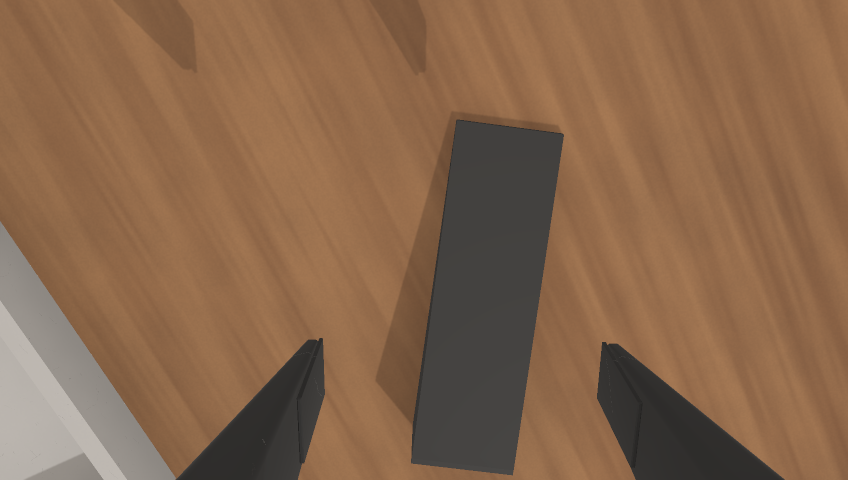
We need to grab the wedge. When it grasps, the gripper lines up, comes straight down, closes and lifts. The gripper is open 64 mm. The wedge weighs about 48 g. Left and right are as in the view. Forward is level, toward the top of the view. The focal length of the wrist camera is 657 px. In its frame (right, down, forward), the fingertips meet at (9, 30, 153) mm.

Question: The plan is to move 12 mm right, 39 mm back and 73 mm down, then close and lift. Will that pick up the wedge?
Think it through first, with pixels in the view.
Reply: Open fingertips: (393, 369) and (573, 371)
Their height above the table: 4 mm
Way in: clear.
The fingers overlap it by 16 mm from their tips.
Width at the pads: 35 mm
Once gripped, the pads press on it head-on.
Weight: about 48 g
Center of mass: (477, 337), 15 mm horizontally from the middle of where it's gripped
The pads can hold that.
Answer: Yes.

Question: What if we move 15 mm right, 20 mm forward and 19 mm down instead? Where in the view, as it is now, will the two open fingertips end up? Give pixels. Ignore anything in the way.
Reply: (389, 259) and (644, 263)
